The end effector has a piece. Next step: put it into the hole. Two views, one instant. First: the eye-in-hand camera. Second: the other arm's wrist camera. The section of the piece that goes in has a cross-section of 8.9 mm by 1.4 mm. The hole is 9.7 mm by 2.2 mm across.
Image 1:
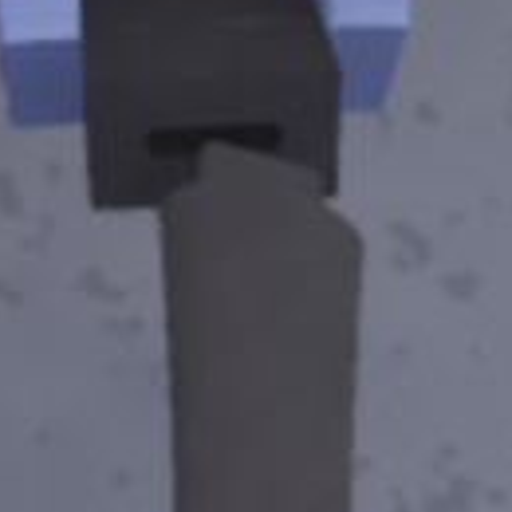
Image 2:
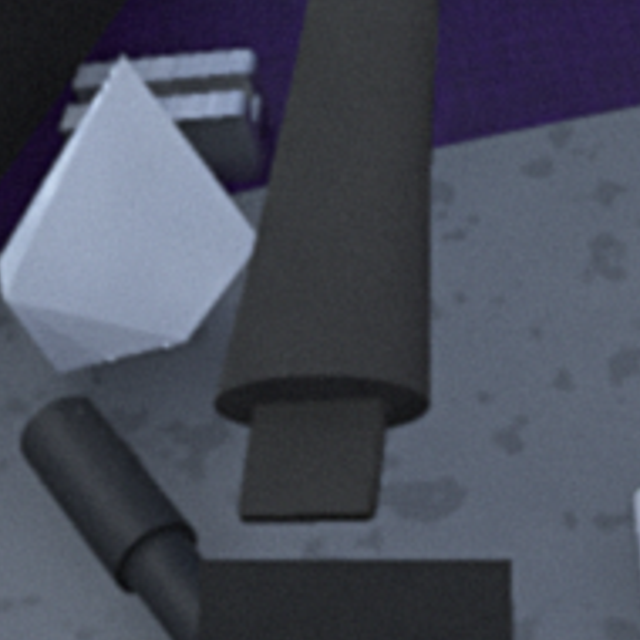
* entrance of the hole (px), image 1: (214, 141)
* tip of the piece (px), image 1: (261, 162)
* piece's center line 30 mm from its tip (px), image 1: (263, 485)
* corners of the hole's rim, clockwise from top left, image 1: (145, 130), (282, 124), (282, 152), (146, 159)
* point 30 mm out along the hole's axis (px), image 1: (264, 382)
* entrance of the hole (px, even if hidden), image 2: (354, 576)
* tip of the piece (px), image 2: (305, 518)
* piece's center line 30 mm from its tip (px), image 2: (357, 116)
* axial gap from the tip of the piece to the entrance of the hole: 3.5 mm
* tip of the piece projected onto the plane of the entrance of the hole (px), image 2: (305, 576)
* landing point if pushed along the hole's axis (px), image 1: (256, 139)

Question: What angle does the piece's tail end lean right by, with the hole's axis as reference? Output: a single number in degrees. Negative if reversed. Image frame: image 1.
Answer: -8.2

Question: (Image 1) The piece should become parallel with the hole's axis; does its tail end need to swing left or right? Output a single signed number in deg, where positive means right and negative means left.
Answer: +8.2

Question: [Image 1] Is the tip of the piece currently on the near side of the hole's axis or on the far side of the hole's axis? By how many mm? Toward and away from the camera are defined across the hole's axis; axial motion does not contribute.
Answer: far side, 0.6 mm

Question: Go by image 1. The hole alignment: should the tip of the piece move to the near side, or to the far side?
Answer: near side

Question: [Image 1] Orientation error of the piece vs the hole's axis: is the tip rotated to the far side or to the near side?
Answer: near side

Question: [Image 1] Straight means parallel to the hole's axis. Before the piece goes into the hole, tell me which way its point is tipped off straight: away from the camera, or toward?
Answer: Toward

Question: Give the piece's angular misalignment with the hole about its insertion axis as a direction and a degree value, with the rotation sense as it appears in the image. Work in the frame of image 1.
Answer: clockwise 18.9 deg

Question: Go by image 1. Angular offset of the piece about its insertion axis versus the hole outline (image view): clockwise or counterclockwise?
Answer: clockwise

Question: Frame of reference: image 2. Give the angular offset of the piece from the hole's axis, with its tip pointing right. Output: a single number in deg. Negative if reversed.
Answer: -6.4

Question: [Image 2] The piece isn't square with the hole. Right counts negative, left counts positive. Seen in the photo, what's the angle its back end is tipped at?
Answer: -6.4°
